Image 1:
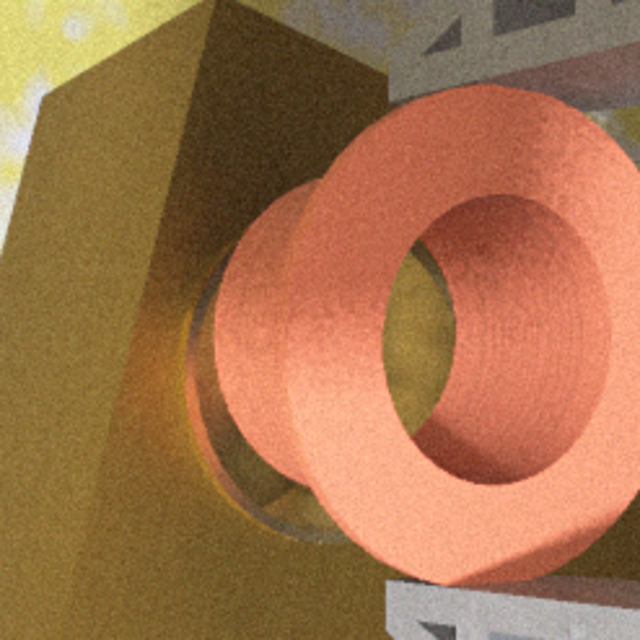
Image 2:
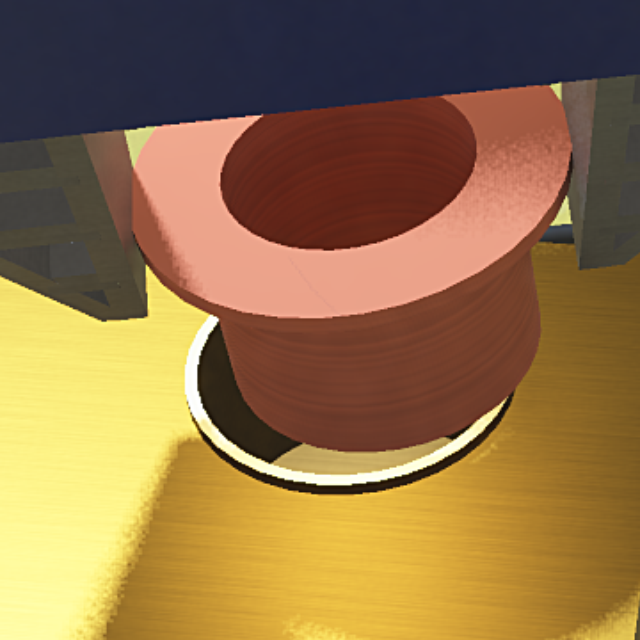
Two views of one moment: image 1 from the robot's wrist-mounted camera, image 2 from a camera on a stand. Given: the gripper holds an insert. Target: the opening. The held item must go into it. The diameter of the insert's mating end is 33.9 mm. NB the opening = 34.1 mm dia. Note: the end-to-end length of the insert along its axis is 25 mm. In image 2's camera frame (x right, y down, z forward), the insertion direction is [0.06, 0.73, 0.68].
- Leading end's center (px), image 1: (356, 335)
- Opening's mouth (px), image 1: (337, 375)
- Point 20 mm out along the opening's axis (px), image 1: (447, 369)
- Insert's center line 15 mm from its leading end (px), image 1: (438, 339)
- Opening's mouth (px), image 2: (350, 362)
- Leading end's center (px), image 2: (386, 338)
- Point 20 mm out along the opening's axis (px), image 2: (333, 224)
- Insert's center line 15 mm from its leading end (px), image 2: (364, 236)
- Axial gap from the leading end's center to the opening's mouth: 3.2 mm
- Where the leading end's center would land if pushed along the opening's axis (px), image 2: (388, 360)
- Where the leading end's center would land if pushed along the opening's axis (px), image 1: (340, 337)

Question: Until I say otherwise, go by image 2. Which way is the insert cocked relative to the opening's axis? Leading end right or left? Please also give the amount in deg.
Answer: 4 deg right

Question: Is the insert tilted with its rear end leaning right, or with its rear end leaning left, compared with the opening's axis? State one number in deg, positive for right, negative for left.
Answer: -4

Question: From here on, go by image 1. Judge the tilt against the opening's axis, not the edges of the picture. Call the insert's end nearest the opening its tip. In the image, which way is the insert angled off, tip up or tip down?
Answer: Tip up
